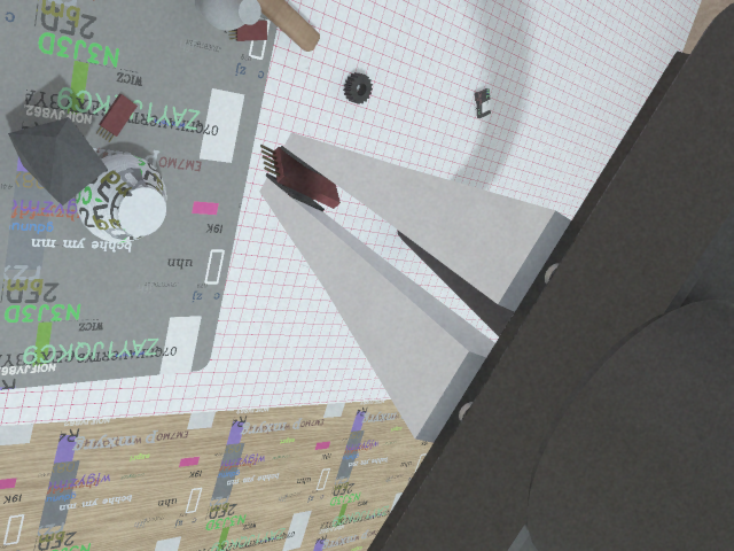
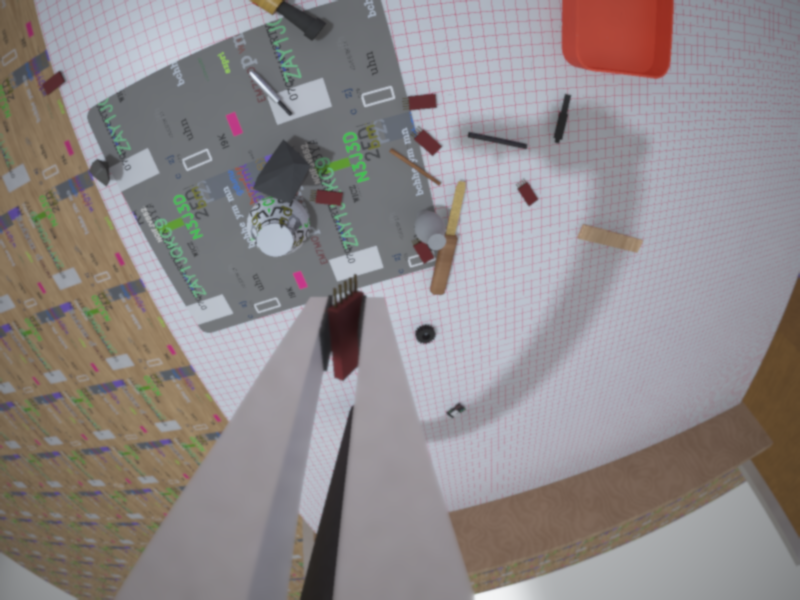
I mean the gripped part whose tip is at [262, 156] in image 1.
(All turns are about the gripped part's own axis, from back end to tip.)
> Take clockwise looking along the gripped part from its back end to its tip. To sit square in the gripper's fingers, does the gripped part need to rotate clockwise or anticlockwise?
Clockwise

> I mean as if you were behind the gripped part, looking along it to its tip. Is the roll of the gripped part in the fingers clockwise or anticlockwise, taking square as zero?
Anticlockwise
